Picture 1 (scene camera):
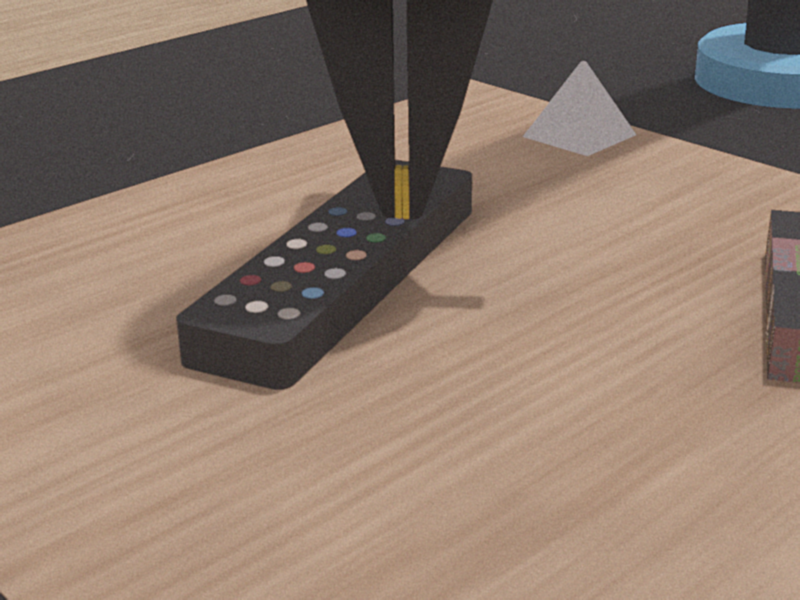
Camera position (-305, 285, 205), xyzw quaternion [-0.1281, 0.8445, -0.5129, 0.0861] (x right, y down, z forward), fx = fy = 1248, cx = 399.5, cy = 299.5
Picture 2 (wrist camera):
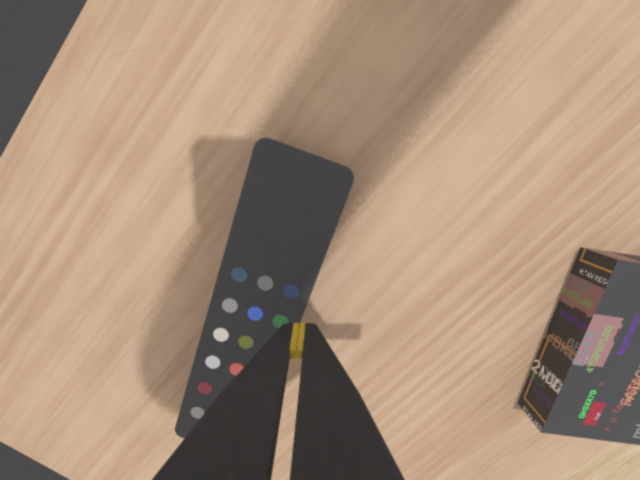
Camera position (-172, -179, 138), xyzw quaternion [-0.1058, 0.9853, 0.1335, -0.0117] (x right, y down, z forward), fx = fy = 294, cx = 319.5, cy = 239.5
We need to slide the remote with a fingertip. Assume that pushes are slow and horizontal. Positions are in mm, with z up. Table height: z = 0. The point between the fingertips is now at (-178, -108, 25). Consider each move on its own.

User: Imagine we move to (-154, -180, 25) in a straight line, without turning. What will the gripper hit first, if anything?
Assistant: Nothing

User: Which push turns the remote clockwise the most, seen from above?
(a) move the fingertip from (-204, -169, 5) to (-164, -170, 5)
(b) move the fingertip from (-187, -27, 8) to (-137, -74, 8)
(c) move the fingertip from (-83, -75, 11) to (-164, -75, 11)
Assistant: (b)

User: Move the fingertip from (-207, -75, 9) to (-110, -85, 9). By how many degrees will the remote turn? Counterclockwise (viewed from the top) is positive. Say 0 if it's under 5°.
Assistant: -46
